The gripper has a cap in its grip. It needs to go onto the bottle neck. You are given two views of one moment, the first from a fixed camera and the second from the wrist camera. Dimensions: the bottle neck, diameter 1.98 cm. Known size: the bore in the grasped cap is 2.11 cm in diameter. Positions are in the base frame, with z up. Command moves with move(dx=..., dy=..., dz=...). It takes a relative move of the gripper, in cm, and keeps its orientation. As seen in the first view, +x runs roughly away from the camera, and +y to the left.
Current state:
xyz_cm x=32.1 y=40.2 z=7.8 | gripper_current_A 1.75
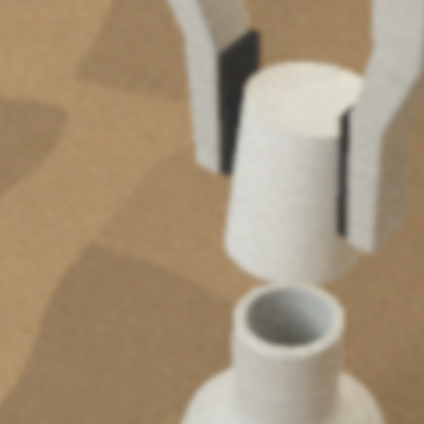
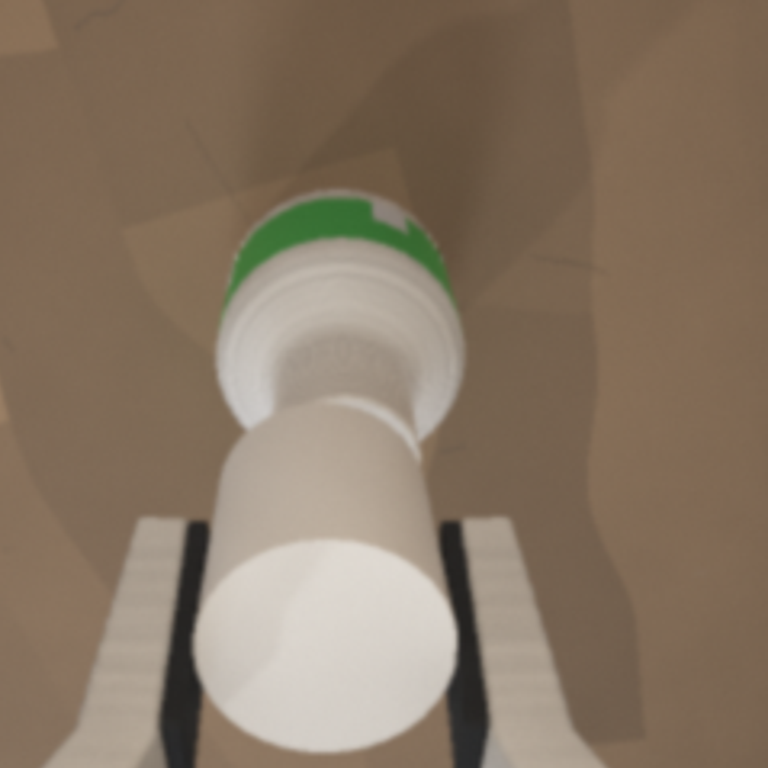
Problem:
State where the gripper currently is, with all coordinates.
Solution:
x=32.1 y=40.2 z=7.8
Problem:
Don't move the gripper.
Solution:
move(dx=0.0, dy=0.0, dz=0.0)
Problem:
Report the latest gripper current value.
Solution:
1.75 A
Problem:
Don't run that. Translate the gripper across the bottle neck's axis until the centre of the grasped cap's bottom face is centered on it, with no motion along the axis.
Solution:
move(dx=-0.5, dy=-0.1, dz=0.0)
